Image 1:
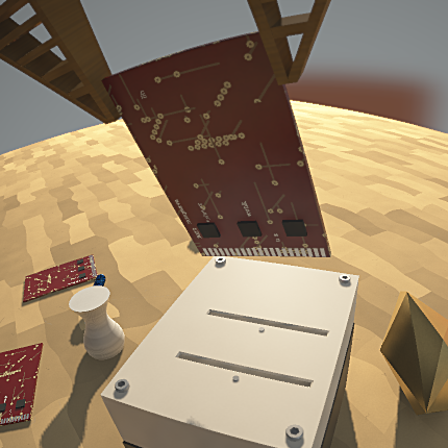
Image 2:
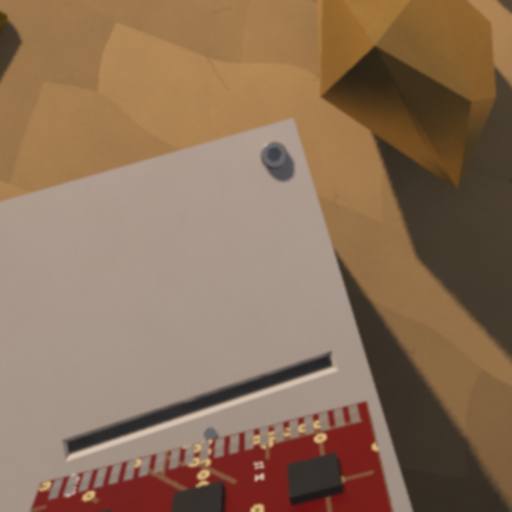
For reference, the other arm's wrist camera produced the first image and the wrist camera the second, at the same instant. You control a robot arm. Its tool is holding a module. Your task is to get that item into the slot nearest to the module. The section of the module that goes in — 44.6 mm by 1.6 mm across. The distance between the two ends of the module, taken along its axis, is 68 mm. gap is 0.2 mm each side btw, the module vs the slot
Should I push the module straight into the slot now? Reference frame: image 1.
No. Tilt the module's rear end 15 degrees right and 16 degrees away from the camera, pivoting on its tip. Then guide it straight in.
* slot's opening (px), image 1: [265, 322]
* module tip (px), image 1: [262, 254]
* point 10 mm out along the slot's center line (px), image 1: [264, 299]
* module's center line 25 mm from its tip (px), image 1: [236, 194]
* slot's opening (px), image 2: [202, 404]
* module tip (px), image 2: [204, 446]
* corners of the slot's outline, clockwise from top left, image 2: [66, 442], [330, 355], [334, 367], [68, 456]
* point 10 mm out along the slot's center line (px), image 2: [203, 417]
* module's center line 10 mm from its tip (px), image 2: [199, 501]
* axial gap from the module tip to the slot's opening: 28 mm
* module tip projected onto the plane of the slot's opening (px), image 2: [203, 404]
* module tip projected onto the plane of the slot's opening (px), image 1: [265, 322]

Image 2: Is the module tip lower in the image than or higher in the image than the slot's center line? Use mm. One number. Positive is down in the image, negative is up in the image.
0
